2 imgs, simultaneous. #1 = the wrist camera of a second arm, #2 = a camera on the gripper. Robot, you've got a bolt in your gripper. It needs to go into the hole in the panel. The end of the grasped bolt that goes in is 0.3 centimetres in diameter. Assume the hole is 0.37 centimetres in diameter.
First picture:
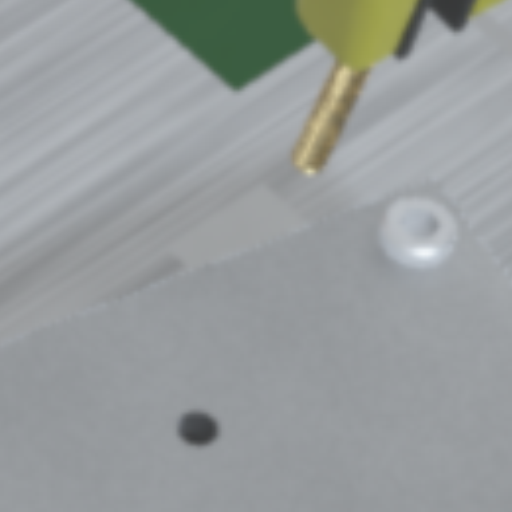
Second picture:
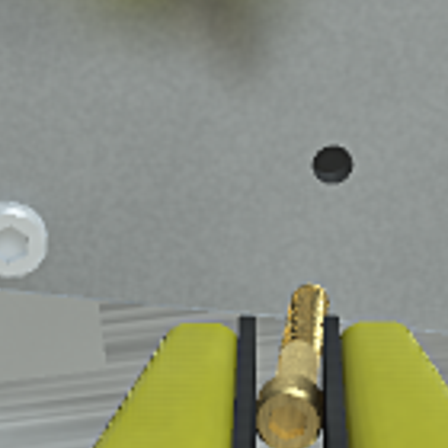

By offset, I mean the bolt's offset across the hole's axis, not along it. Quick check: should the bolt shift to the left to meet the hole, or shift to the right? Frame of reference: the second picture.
It should shift to the right.

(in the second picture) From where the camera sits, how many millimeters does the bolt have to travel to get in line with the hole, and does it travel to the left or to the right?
5.2 mm, to the right

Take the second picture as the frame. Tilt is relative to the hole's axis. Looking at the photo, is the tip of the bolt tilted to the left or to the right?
To the right.

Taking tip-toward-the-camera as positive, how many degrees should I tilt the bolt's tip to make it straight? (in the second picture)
5 degrees

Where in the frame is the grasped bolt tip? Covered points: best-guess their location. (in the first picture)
(307, 160)

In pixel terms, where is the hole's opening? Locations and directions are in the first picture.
(197, 428)

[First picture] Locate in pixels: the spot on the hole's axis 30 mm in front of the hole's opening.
(250, 210)

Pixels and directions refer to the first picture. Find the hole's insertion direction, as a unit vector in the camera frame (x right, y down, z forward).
[0.00, 0.55, 0.83]

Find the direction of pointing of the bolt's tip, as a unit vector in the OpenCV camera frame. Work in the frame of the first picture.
[-0.17, 0.58, 0.80]

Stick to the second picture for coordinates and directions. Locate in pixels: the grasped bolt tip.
(310, 301)

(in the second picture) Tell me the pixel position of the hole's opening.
(332, 165)

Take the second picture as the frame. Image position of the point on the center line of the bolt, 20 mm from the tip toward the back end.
(292, 397)

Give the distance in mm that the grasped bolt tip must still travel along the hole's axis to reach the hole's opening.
32.6 mm

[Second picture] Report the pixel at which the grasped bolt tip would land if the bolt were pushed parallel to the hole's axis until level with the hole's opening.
(273, 167)

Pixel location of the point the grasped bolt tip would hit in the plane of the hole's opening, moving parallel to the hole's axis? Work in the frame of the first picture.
(246, 400)
